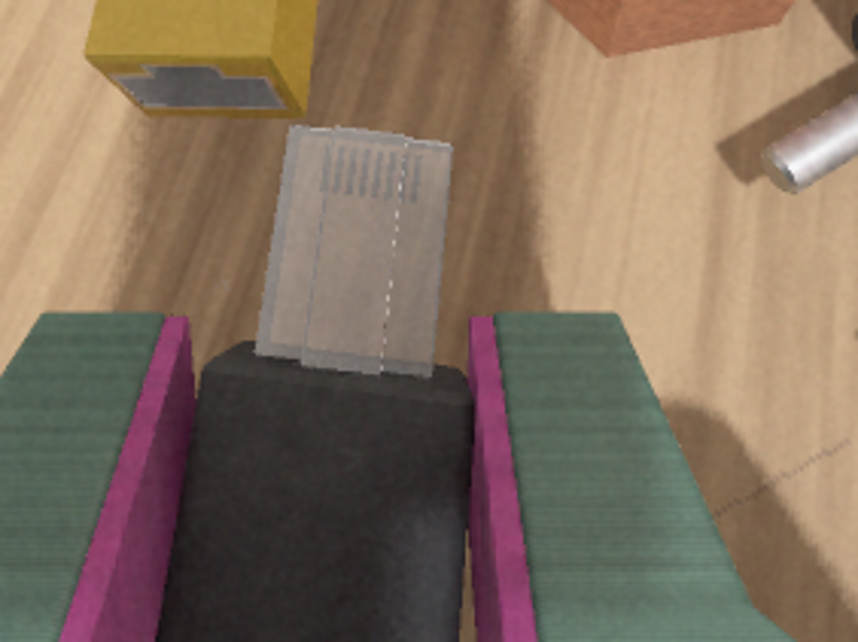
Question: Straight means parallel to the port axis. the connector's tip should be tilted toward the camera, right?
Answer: no
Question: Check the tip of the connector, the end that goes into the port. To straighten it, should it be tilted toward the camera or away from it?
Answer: Away from it
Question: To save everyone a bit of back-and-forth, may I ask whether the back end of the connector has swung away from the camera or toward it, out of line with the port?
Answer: Away
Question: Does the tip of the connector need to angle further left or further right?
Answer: Further left
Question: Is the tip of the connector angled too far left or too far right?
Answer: Too far right
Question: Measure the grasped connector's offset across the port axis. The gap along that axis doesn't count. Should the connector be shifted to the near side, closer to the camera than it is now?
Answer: No
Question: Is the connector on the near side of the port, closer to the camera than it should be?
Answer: Yes
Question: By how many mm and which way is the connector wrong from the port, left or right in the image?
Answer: 13.6 mm right
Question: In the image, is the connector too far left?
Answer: No
